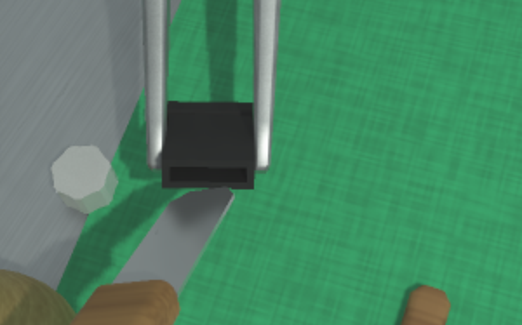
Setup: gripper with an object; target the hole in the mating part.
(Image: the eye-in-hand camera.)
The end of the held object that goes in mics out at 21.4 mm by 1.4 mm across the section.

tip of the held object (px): (208, 189)
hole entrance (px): (208, 174)
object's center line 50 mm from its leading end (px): (162, 261)
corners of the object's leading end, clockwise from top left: (190, 191), (226, 186), (226, 188), (190, 193)
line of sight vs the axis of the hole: 24°
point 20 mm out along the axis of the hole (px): (207, 200)
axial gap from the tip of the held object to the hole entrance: 2.3 mm
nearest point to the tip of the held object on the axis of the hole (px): (208, 177)
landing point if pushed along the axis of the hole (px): (208, 187)
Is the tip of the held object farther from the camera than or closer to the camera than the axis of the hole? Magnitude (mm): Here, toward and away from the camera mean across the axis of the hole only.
farther, 4.4 mm
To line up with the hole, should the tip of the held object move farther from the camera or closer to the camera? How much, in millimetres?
closer, 4.4 mm
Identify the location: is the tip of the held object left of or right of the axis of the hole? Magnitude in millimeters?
right, 0.3 mm
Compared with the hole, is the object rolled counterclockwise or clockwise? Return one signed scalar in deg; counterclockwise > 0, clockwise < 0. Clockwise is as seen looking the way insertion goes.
14
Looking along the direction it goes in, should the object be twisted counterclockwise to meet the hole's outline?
No.
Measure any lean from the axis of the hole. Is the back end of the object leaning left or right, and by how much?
Left, 14°
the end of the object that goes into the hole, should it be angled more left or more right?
left
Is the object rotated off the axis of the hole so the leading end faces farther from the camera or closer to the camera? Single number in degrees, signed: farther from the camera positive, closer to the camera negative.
0
